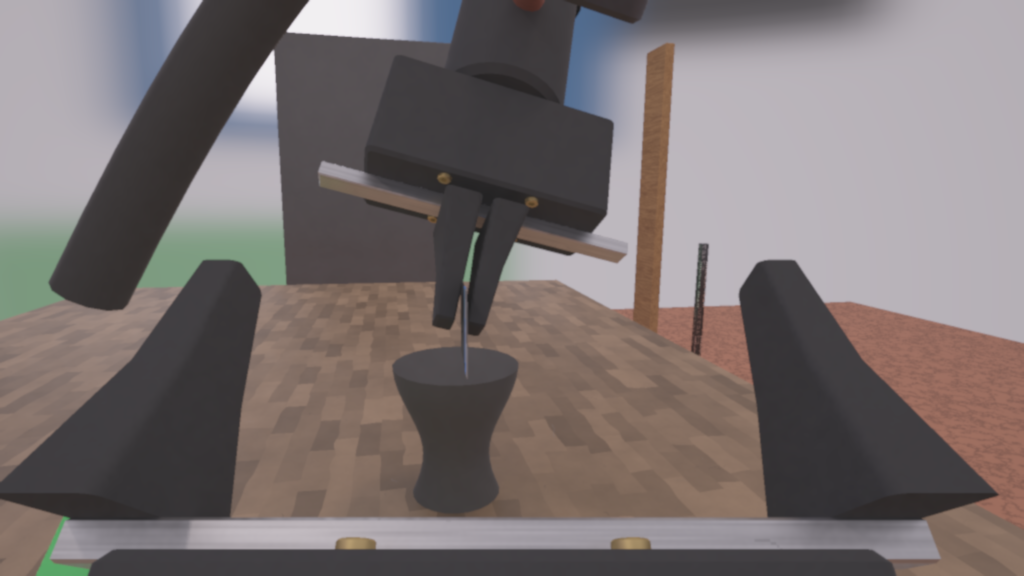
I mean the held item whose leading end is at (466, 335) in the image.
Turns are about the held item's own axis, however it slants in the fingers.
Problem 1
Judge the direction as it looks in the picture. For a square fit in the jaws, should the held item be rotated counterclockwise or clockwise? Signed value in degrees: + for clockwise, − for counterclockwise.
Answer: +15
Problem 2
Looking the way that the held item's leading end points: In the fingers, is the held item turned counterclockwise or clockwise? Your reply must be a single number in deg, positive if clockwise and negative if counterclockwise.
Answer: +15
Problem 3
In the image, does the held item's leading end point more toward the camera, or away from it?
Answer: Toward
